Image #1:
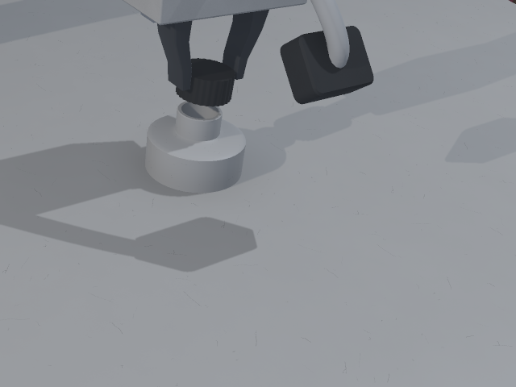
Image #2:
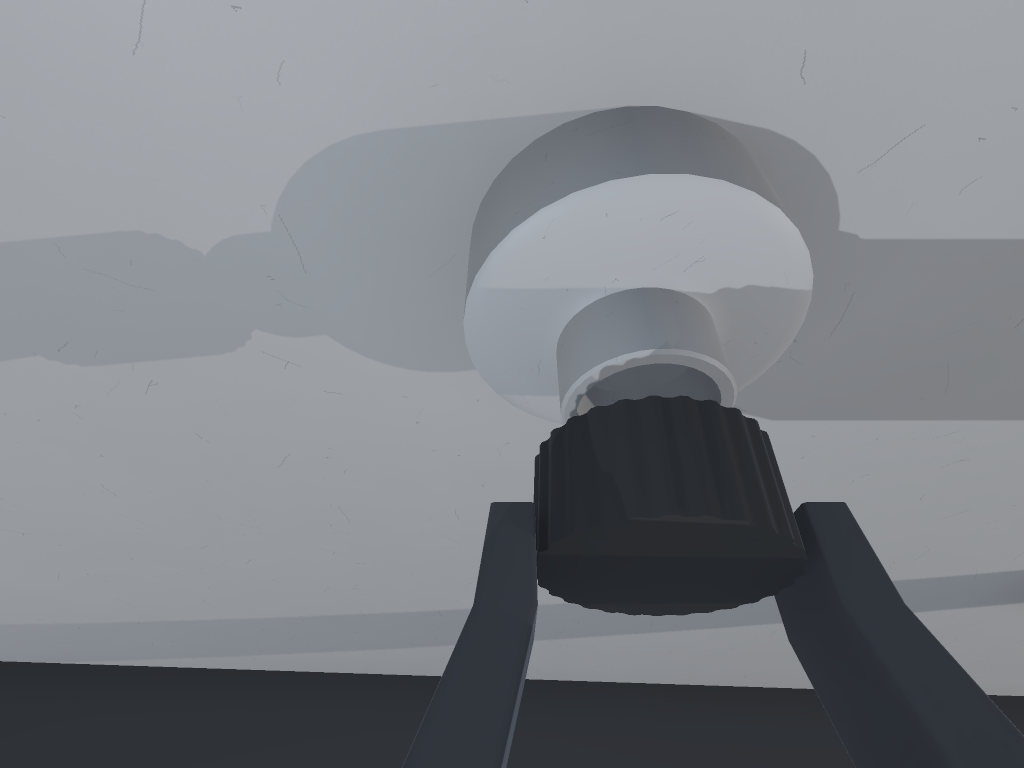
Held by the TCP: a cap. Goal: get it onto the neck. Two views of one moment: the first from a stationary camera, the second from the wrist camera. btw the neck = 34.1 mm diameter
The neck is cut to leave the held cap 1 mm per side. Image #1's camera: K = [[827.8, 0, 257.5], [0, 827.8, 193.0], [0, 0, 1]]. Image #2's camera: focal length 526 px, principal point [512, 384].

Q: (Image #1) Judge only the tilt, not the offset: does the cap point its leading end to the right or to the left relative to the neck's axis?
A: left
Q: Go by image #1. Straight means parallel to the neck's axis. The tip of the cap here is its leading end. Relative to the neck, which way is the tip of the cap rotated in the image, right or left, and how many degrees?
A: Left, 2 degrees
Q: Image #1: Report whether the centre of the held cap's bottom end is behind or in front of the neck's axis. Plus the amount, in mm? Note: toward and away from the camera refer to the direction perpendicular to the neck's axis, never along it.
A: 1.3 mm behind
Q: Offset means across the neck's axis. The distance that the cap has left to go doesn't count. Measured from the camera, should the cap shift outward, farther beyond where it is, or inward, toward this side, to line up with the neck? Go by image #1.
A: Inward
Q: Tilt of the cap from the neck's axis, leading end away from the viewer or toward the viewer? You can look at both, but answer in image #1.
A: toward
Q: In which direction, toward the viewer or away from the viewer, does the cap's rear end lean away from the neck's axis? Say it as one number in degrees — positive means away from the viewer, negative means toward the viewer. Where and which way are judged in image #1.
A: 2
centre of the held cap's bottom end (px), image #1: [203, 94]
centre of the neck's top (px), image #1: [199, 110]
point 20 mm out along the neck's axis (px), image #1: [202, 85]
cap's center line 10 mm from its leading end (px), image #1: [205, 81]
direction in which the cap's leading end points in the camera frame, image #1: [-0.18, 0.85, 0.50]
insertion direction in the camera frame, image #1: [-0.14, 0.84, 0.53]
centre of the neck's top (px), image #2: [647, 411]
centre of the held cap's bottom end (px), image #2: [648, 467]
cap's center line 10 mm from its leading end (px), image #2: [655, 517]
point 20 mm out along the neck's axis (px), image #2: [666, 503]
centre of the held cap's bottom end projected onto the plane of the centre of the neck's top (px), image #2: [637, 411]
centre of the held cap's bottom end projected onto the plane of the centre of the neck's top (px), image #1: [201, 109]
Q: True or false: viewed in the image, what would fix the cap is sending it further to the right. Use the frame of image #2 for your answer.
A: True
